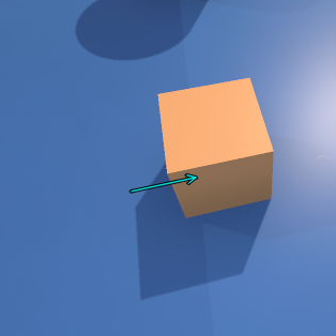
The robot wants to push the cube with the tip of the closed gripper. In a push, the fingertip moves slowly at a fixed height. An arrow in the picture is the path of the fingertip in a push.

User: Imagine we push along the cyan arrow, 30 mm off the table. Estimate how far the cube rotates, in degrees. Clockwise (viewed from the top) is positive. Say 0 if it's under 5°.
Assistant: -17
